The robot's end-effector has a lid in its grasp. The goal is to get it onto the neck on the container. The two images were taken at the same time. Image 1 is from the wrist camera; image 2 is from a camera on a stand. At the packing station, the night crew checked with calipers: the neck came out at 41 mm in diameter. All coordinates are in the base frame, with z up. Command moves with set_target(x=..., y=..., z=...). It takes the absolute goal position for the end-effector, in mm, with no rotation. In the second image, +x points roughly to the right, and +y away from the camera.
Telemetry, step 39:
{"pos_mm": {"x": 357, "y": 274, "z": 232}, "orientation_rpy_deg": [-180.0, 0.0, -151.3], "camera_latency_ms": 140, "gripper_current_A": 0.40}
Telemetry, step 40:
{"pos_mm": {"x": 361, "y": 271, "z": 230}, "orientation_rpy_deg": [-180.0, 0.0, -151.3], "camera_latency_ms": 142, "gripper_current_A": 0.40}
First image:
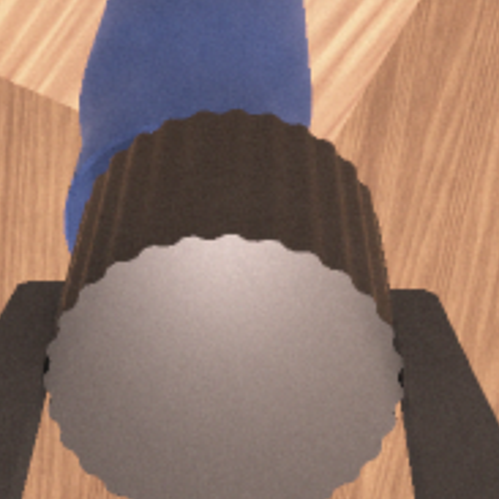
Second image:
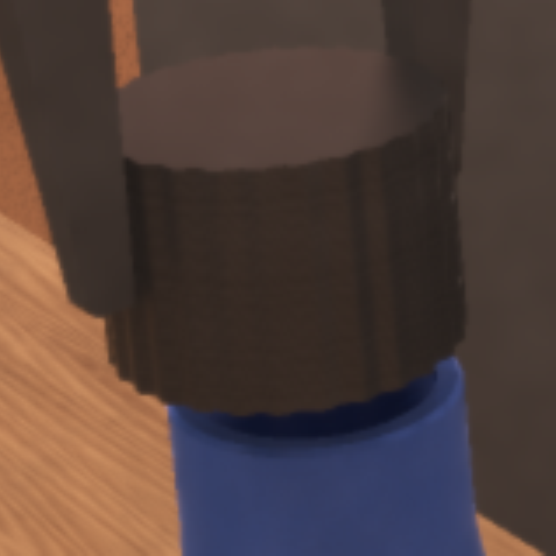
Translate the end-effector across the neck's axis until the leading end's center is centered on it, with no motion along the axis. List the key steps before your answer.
Now at {"x": 361, "y": 271, "z": 230}
Move by {"x": 4, "y": 10, "z": 0}
x: 361 + 4 = 365
y: 271 + 10 = 281
z: 230 + 0 = 230
=> set_target(x=365, y=281, z=230)
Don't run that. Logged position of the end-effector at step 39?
{"x": 357, "y": 274, "z": 232}
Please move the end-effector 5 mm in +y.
set_target(x=361, y=276, z=230)
